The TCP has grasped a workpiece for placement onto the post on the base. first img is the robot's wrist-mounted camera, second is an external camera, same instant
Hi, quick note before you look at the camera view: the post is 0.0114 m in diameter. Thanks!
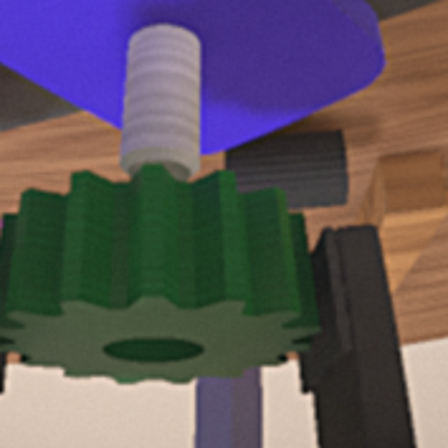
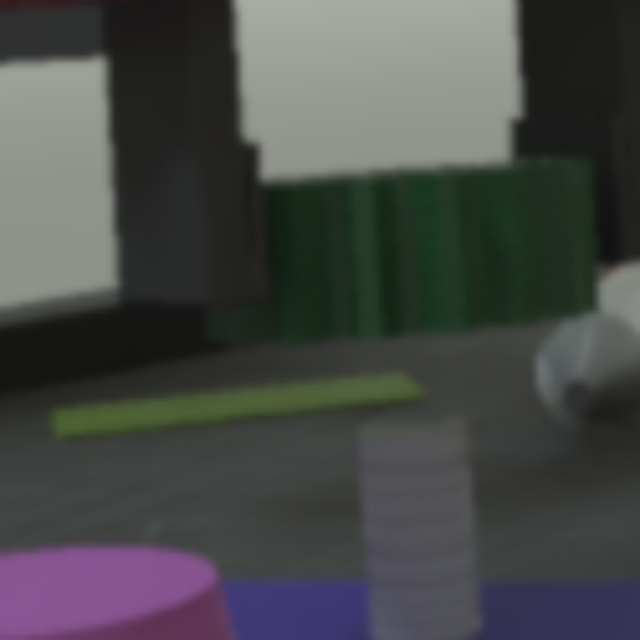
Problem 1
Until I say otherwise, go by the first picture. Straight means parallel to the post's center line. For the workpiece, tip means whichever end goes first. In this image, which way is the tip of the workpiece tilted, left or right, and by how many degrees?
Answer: Left, 2 degrees
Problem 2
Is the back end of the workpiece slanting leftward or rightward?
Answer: It slants rightward.
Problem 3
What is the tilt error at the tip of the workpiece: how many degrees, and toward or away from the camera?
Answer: 4° away from the camera
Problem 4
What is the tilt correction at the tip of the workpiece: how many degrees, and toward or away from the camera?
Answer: 4° toward the camera
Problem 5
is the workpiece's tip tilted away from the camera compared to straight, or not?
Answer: yes
